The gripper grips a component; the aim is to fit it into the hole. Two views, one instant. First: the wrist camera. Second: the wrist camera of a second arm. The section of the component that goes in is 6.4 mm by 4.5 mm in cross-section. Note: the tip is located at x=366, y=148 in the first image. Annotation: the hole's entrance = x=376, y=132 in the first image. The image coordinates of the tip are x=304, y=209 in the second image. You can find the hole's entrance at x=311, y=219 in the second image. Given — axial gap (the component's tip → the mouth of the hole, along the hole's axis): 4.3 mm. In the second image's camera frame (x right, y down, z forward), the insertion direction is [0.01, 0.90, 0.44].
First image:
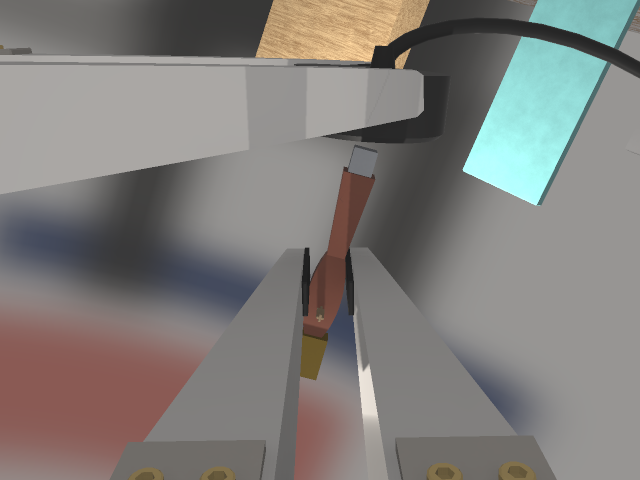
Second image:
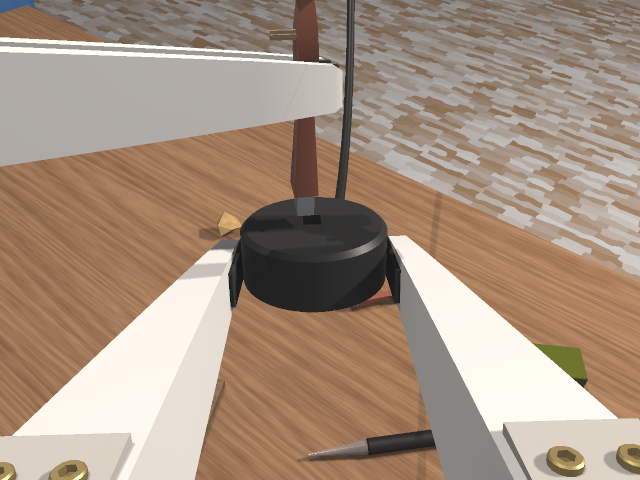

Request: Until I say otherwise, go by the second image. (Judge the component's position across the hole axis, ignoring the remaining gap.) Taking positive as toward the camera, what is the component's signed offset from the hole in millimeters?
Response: +3 mm
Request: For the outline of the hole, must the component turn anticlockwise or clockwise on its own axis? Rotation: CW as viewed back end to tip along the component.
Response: clockwise
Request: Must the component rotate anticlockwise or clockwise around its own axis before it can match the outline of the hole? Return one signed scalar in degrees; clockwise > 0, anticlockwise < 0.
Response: 7
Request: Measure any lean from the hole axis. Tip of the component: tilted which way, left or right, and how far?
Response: 2° to the left
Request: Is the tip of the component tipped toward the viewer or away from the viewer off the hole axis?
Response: away
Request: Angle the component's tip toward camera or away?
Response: toward
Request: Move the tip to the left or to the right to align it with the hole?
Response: right
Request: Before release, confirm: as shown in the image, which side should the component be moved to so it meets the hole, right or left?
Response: Right
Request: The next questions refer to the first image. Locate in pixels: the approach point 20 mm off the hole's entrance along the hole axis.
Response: x=370, y=204
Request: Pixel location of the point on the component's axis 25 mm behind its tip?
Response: x=341, y=234
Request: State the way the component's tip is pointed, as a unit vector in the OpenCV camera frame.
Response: [0.26, -0.92, -0.31]
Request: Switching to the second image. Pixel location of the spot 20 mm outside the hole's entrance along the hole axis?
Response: x=309, y=150
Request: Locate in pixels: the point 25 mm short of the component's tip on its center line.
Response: x=304, y=125
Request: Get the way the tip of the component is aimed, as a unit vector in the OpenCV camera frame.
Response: [-0.03, 0.80, 0.60]
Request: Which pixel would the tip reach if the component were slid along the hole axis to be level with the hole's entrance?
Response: x=304, y=223
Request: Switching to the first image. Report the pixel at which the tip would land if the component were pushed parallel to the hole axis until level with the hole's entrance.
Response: x=367, y=132
